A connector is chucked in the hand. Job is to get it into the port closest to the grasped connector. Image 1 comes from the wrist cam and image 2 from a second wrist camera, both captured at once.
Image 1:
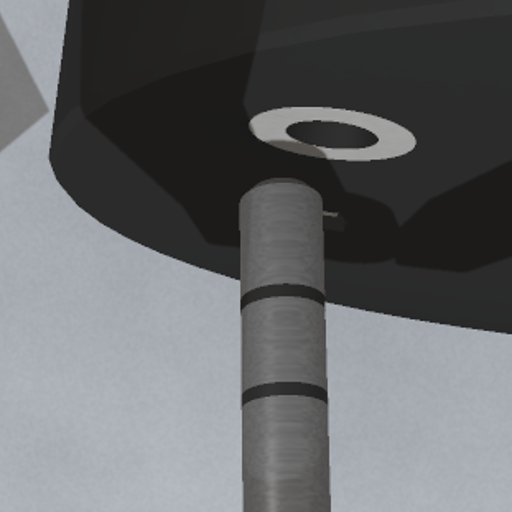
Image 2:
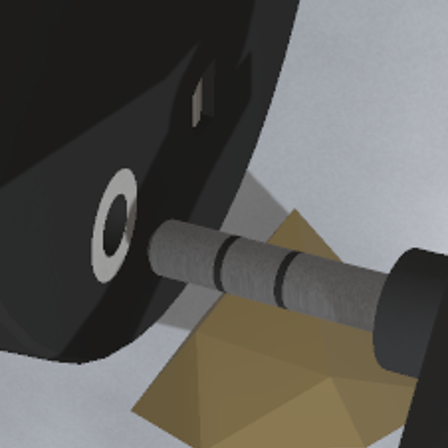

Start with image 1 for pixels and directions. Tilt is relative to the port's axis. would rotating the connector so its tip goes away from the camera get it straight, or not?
no
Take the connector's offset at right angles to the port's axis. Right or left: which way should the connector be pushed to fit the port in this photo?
It should be pushed to the right.
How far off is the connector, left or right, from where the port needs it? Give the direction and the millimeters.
3.3 mm left
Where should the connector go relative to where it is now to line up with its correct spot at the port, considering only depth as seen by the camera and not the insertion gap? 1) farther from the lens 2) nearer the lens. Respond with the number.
2
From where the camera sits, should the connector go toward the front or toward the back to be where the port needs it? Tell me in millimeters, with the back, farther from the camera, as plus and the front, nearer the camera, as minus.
-2.2 mm
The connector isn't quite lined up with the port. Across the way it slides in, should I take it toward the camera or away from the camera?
toward
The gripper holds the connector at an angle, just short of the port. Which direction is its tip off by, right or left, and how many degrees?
Left, 8.4 degrees
